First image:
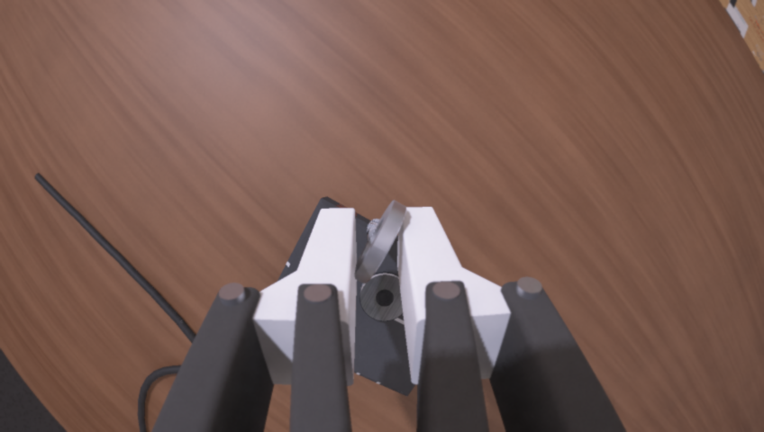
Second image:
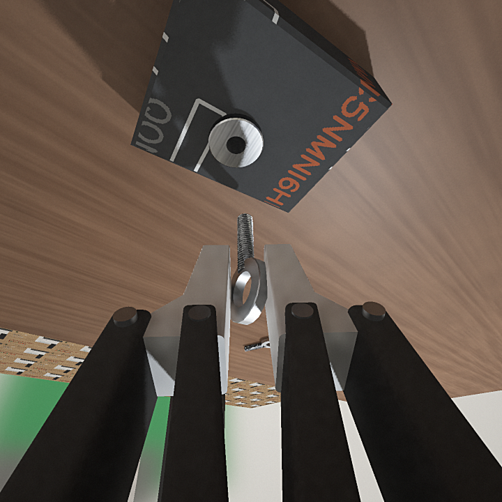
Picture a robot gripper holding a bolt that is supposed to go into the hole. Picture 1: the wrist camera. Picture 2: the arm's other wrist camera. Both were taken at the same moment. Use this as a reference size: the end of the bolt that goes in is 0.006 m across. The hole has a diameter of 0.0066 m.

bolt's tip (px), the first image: (376, 227)
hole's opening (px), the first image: (384, 298)
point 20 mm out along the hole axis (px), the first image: (387, 316)
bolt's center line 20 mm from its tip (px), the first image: (377, 235)
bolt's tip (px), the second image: (244, 218)
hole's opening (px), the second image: (236, 145)
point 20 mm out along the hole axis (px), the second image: (236, 184)
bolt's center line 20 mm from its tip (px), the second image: (245, 260)
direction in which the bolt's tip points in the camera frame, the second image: [-0.03, -0.79, 0.61]
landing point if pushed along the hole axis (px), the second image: (244, 204)
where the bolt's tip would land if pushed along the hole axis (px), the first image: (376, 225)
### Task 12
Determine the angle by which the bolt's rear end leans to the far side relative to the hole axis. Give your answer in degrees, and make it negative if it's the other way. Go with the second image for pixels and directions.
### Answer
0
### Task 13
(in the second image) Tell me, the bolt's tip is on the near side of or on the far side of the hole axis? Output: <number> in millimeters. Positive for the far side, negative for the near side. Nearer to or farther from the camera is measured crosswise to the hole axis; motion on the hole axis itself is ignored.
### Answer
26.5
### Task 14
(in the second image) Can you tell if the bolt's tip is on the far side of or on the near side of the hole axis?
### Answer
far side
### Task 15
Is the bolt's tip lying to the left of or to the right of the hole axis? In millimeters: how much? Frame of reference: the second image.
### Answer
right, 2.7 mm
